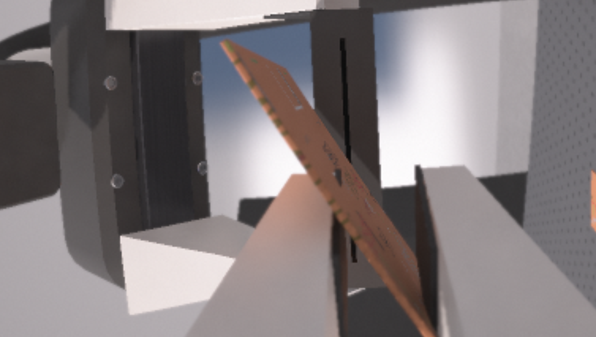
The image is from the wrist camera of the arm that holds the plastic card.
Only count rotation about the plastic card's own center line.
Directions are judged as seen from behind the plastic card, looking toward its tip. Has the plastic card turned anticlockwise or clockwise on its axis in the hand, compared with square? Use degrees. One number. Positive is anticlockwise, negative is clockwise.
31
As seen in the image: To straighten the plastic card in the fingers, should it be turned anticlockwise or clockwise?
Clockwise
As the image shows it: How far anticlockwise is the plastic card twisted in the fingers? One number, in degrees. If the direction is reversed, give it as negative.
31
